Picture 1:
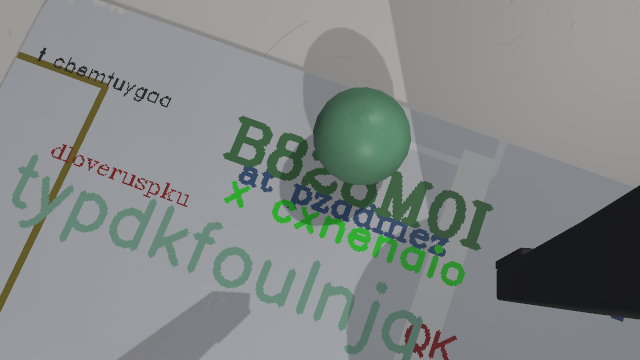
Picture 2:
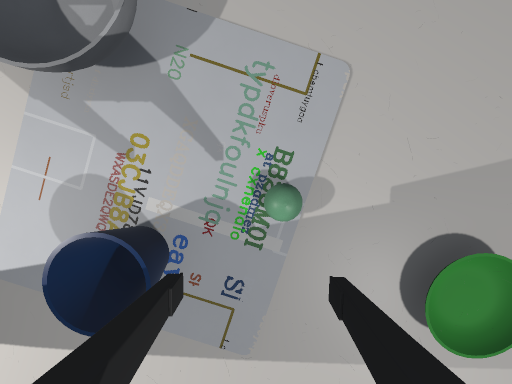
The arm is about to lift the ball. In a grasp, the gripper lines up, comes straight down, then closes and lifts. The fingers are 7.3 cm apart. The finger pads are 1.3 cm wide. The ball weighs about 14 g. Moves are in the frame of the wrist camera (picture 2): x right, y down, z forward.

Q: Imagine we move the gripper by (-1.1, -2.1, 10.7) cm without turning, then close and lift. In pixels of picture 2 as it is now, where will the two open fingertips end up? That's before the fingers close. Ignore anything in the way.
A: (204, 220) and (283, 221)

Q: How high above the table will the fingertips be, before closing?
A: 2.0 cm

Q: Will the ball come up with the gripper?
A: No.
